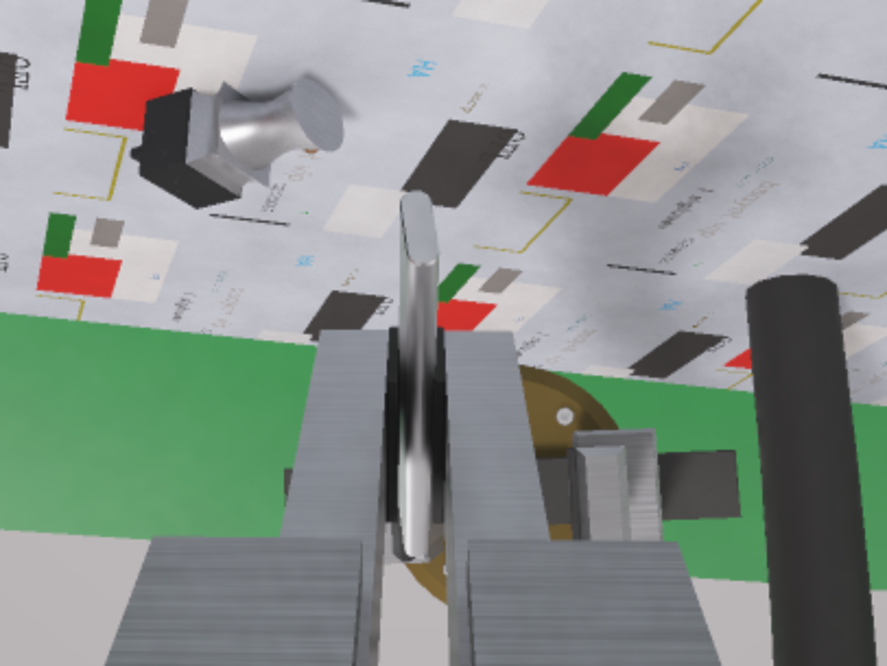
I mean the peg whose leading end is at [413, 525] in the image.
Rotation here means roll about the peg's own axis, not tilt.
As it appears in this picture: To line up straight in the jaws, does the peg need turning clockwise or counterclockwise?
clockwise
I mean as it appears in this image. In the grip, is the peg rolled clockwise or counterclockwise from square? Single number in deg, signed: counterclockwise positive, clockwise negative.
+7.4
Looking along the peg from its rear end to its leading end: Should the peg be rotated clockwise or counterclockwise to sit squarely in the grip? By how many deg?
clockwise, 7.4°
